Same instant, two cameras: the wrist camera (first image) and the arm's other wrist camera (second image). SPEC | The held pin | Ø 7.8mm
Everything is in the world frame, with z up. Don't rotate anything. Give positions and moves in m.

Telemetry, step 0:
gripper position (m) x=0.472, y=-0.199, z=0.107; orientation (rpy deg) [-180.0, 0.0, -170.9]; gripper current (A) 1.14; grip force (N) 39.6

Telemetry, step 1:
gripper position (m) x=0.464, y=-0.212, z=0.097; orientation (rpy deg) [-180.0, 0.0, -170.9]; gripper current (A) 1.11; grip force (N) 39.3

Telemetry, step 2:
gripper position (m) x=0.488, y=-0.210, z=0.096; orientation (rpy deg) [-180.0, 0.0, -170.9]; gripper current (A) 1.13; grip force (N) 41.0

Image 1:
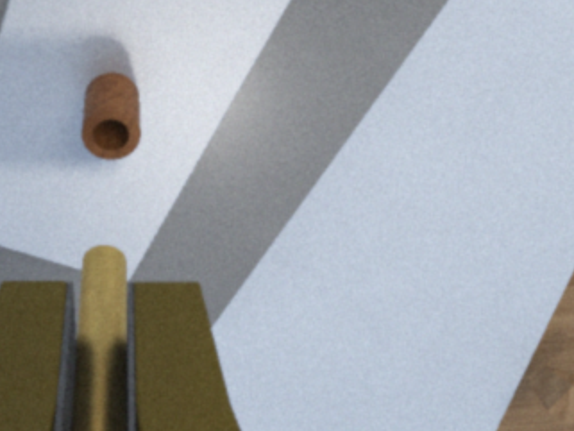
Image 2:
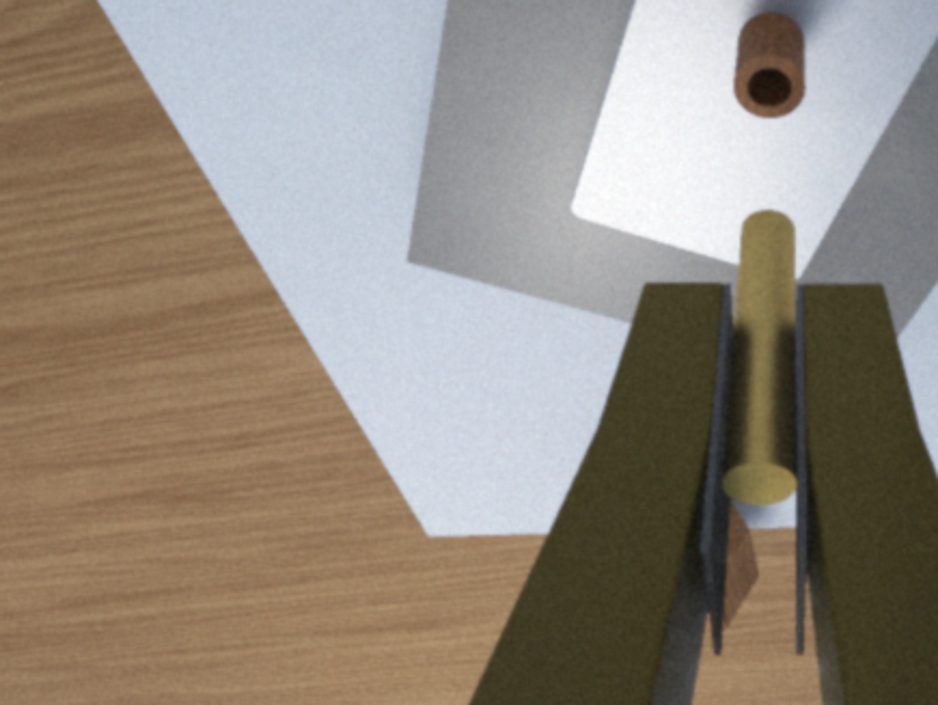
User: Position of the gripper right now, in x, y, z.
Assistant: x=0.488, y=-0.210, z=0.096
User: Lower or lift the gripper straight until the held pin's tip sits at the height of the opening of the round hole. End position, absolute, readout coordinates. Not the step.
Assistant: x=0.488, y=-0.210, z=0.056
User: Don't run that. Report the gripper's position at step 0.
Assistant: x=0.472, y=-0.199, z=0.107
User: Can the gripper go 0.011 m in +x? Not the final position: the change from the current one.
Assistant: x=0.011, y=0.000, z=0.000
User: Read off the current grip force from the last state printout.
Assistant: 41.0 N
